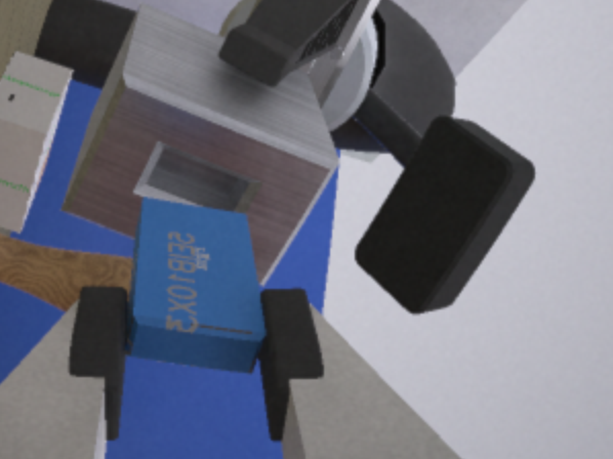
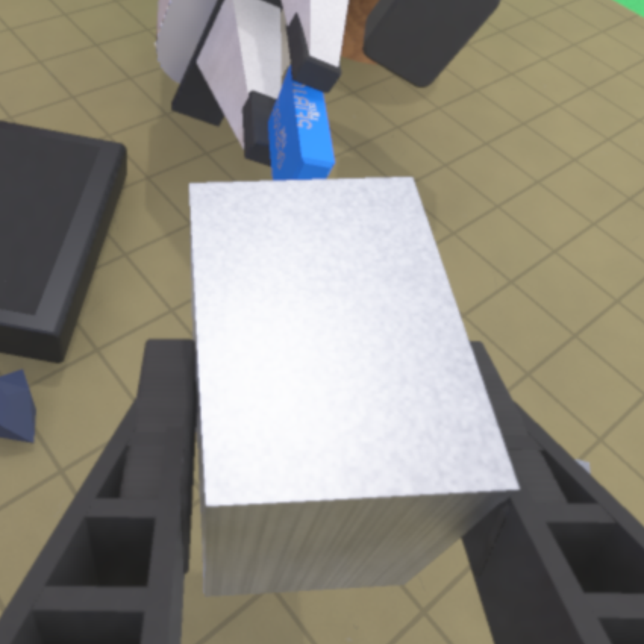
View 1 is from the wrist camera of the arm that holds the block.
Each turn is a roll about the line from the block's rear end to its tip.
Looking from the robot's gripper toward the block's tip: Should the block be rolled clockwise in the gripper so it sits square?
no

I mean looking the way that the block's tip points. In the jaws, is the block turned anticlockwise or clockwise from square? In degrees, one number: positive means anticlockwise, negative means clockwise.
-10.3

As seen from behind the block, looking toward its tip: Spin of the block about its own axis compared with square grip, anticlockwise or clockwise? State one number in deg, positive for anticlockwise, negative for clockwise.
-10.3

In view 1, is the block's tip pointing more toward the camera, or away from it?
away

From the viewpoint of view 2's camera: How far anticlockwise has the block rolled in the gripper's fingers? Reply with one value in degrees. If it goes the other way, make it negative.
10.3
